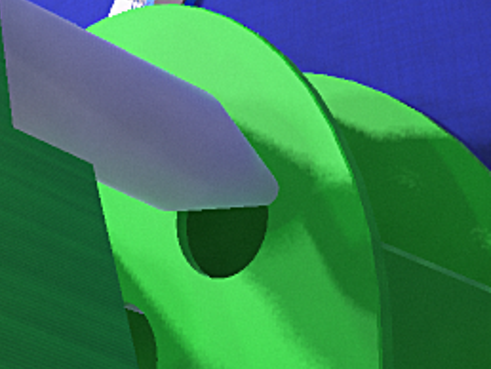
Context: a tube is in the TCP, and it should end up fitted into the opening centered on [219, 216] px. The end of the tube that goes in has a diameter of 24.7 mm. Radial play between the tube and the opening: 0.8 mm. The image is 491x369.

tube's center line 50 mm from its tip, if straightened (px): (62, 105)
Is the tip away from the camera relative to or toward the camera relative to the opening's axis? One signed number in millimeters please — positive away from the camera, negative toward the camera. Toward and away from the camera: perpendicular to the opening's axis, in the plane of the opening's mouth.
-17
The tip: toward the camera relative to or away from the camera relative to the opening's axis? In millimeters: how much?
toward, 17 mm
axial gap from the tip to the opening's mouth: 7 mm
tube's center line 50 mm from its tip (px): (63, 92)
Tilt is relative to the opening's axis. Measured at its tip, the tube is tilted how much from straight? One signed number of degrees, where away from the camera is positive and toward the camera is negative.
-2°
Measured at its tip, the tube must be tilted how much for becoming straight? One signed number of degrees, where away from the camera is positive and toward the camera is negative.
+2°
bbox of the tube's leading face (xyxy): [253, 175, 278, 205]
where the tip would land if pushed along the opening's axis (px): (293, 201)
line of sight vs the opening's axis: 47°
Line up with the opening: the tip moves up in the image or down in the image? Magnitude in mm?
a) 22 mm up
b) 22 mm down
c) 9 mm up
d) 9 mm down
d
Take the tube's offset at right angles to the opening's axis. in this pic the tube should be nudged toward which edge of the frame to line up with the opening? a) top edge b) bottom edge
b
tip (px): (265, 190)
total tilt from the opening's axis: 3°
